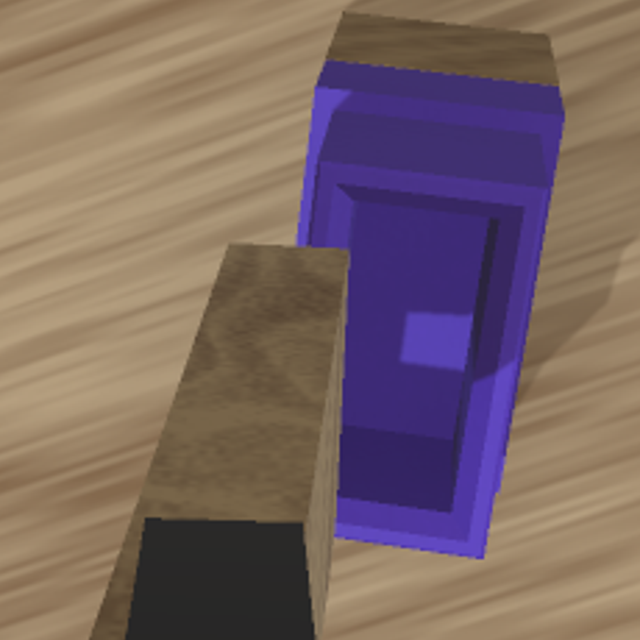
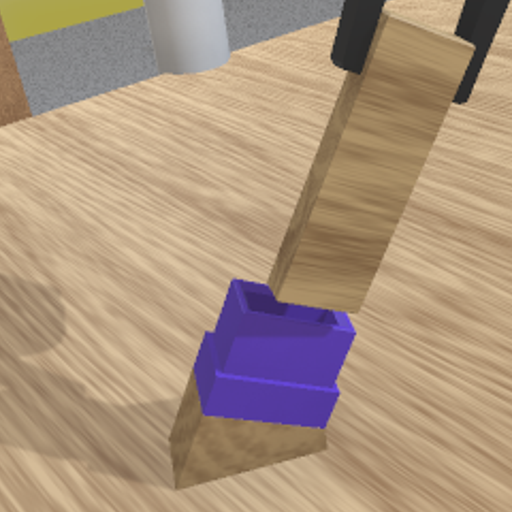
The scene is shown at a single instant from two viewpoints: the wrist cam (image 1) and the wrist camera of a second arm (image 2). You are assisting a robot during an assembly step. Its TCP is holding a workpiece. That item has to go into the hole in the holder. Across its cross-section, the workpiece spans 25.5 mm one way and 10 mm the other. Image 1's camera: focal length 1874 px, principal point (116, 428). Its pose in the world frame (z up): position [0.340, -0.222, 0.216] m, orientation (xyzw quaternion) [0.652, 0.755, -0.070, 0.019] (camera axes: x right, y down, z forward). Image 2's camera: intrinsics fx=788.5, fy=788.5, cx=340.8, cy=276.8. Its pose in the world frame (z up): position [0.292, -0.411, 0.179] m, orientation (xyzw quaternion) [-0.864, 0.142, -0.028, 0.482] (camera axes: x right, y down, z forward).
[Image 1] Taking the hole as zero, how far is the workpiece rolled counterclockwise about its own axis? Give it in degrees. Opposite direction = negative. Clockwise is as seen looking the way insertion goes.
5
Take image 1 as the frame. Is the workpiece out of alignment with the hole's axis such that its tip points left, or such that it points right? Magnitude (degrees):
1 deg left
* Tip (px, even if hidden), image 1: (284, 386)
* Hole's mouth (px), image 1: (403, 368)
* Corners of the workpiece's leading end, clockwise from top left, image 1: (236, 248), (341, 253), (329, 517), (230, 510)
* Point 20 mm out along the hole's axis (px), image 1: (394, 453)
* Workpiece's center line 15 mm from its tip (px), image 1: (269, 456)
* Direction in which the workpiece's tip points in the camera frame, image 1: [0.16, -0.39, 0.91]
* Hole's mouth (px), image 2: (294, 304)
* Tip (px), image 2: (312, 299)
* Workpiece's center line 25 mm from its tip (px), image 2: (344, 221)
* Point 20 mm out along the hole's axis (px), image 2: (317, 245)
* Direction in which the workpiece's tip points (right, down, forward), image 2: [-0.36, 0.85, 0.37]
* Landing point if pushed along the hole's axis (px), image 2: (303, 322)
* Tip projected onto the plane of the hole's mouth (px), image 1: (292, 356)
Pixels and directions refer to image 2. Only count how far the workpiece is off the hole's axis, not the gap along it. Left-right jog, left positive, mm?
4.3 mm
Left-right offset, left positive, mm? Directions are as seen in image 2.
-4.3 mm
